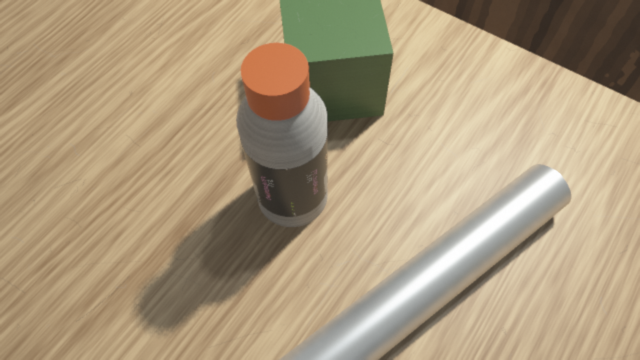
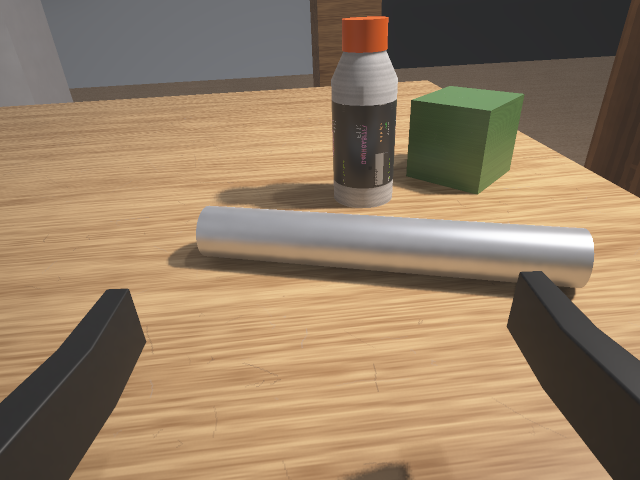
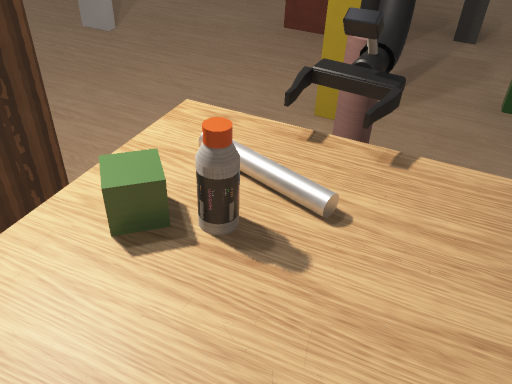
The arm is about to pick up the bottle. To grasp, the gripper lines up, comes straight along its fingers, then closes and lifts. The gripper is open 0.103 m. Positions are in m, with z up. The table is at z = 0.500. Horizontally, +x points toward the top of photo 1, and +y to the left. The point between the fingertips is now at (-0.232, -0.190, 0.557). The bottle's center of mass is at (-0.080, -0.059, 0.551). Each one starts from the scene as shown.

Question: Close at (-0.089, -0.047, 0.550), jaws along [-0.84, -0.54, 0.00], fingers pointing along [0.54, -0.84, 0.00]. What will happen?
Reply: It slips out as the fingers close.

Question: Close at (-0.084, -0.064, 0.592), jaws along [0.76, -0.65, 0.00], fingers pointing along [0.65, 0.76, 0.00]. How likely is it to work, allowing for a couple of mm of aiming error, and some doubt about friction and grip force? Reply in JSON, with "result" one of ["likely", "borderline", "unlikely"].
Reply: {"result": "borderline"}

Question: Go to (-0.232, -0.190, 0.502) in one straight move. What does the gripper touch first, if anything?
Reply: The table

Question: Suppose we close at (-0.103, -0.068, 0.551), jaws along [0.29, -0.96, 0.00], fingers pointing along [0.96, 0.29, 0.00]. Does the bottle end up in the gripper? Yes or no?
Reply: No

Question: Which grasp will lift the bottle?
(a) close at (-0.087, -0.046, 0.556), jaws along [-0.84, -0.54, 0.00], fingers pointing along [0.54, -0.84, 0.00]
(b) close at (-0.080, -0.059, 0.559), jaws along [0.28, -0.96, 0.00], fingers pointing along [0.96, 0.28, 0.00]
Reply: (b)

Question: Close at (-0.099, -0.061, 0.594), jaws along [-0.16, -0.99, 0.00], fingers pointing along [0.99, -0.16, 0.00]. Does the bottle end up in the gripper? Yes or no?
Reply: No
